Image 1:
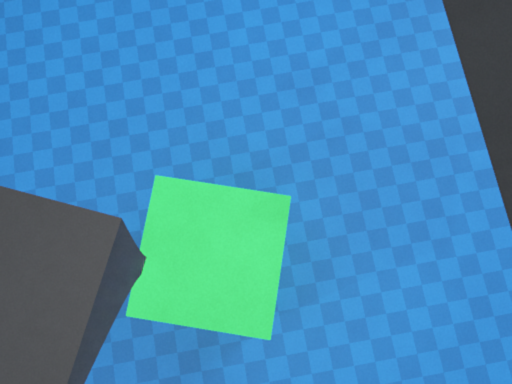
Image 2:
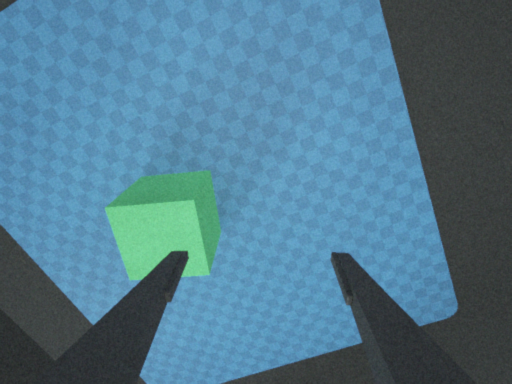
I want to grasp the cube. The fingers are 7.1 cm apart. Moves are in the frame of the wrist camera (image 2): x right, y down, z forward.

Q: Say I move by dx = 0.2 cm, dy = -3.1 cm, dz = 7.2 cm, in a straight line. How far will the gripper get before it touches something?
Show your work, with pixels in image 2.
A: Path of the gripper's tip: (259, 254) to (261, 193)
Height above the table: 7.4 cm to -0.4 cm
After 2.2 cm, a finger hits the cube at (194, 227).
Answer: About 2.2 cm

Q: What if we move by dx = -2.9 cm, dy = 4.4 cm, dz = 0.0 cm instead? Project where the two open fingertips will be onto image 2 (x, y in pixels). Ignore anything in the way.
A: (130, 342) and (272, 345)

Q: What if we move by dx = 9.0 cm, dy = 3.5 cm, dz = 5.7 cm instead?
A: (335, 286) and (437, 288)

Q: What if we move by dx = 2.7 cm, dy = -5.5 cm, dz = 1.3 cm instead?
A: (242, 148) and (373, 149)

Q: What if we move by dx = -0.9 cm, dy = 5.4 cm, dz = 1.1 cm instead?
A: (176, 349) and (308, 352)

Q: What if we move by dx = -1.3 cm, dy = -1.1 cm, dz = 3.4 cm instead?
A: (180, 224) and (294, 225)

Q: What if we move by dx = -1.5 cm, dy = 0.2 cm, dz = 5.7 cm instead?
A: (185, 239) and (287, 240)

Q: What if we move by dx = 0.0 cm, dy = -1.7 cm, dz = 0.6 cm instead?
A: (191, 220) and (327, 221)
